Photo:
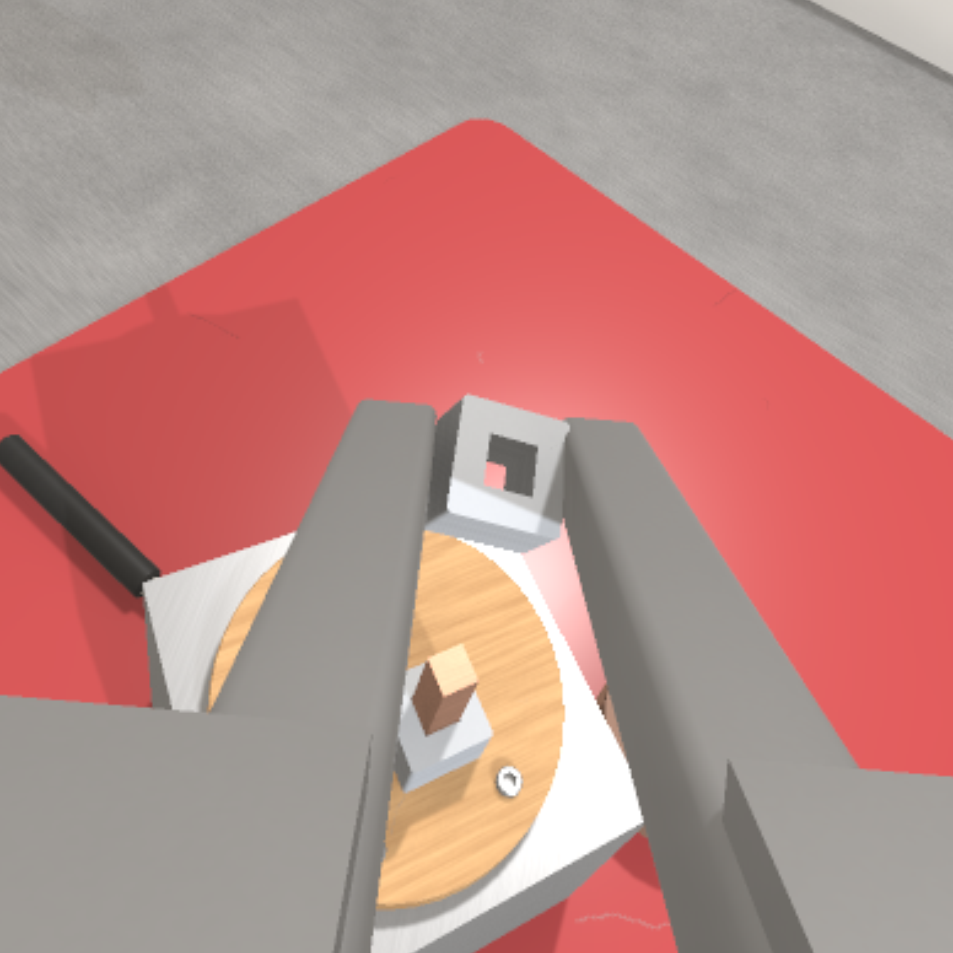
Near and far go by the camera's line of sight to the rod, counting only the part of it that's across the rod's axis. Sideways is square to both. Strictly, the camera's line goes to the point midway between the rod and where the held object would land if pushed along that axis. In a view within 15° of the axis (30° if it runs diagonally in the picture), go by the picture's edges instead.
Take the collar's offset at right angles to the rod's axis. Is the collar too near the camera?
No
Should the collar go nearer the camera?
Yes
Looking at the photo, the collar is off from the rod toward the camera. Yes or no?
No
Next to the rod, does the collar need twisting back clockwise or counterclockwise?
counterclockwise
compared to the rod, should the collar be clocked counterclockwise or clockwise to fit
counterclockwise
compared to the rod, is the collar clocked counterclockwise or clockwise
clockwise
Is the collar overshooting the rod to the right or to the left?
left
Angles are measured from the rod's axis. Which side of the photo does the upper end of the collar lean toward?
The right.
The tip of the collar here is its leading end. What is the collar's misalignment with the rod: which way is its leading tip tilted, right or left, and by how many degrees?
Left, 15 degrees
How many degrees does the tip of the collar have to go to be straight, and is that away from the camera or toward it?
11°, toward the camera
